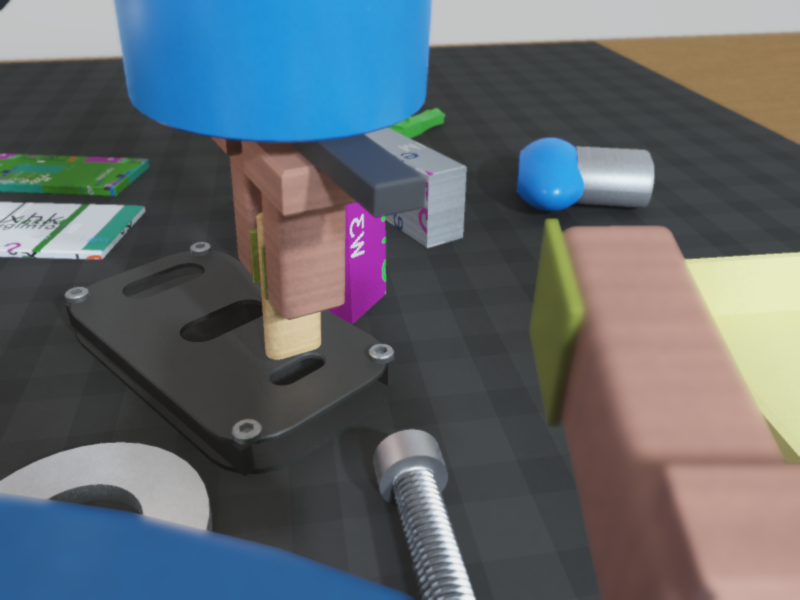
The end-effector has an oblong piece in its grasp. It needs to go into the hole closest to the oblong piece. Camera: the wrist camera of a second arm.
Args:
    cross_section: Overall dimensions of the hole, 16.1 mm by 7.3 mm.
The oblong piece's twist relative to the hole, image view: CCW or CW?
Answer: CW

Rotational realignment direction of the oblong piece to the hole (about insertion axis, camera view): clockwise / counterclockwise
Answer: counterclockwise

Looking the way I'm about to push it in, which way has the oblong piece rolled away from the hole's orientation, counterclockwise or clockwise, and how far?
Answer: Clockwise, 15.6°.

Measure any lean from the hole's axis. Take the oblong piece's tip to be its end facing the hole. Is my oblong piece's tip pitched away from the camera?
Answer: Yes.

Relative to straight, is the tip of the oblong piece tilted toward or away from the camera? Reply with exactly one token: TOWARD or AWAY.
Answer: AWAY

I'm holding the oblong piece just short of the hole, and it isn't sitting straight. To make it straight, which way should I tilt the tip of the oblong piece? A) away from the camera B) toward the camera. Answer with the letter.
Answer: B

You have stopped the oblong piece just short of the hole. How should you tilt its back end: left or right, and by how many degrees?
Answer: Left, 2.5°

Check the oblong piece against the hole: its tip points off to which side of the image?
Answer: Left

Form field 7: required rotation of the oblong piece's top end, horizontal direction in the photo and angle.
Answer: Left, 2.5°

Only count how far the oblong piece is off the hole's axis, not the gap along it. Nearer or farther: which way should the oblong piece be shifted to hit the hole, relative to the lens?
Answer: Nearer

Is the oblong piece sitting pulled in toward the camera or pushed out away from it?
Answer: Pushed out away from the camera, 3.8 mm.
